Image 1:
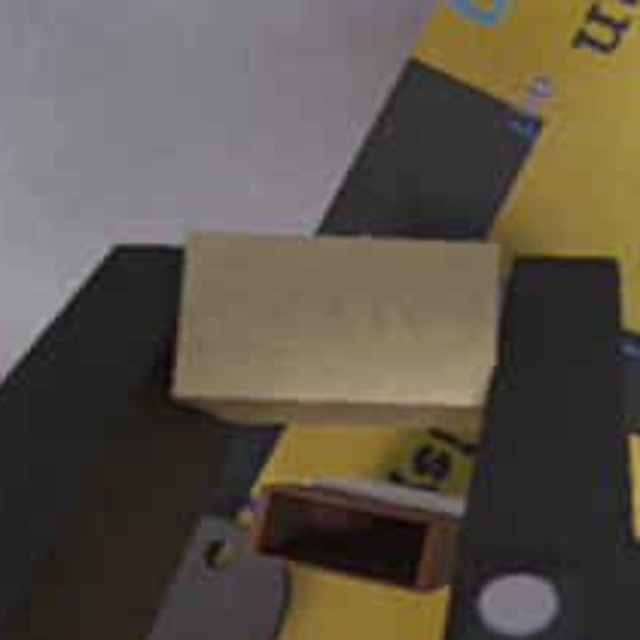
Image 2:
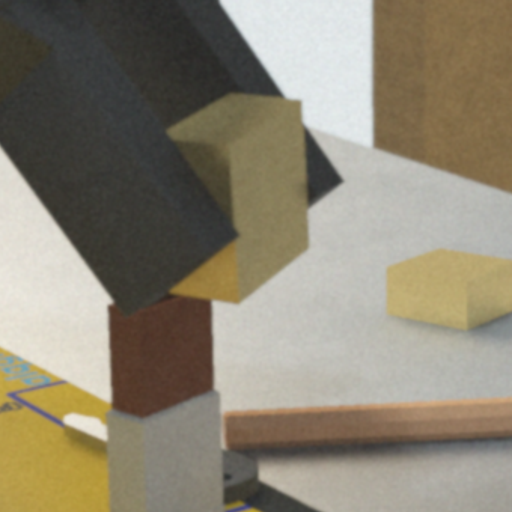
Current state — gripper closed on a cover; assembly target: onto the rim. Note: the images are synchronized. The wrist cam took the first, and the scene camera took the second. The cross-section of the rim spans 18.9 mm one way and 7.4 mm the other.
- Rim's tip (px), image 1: (342, 538)
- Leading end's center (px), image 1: (367, 358)
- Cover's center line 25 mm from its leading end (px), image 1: (341, 320)
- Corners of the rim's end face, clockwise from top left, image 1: (261, 482), (441, 520), (425, 595), (243, 555)
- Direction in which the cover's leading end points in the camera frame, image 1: [-0.10, 0.19, 0.98]
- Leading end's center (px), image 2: (239, 271)
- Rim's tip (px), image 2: (160, 295)
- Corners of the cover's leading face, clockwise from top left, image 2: (166, 293), (240, 239), (309, 249), (239, 305)
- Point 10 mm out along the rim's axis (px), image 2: (158, 239)
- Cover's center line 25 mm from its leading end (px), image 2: (230, 124)
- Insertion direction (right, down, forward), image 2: [0.05, 0.98, 0.21]
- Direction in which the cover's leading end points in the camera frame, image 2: [0.10, 0.94, 0.34]
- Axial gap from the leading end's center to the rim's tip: 7 mm
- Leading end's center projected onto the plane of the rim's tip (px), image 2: (240, 313)
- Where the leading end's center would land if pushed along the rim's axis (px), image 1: (383, 365)
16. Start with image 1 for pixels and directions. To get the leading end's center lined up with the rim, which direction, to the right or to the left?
Left
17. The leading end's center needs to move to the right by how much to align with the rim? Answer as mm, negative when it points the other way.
-4
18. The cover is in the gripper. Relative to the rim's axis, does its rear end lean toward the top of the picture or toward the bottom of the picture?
Up
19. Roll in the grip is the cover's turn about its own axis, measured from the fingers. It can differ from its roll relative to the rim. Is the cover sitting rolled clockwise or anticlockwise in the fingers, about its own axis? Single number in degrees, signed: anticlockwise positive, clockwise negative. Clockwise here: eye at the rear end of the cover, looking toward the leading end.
0
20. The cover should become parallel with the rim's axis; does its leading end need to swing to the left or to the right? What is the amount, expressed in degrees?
Right, 8°
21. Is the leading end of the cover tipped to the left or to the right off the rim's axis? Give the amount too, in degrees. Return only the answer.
Left, 8°
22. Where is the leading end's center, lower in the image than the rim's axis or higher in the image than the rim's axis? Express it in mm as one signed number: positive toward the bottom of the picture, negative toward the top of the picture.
-17
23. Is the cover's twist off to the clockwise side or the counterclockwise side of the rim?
counterclockwise
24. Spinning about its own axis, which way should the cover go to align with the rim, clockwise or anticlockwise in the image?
It should go clockwise.
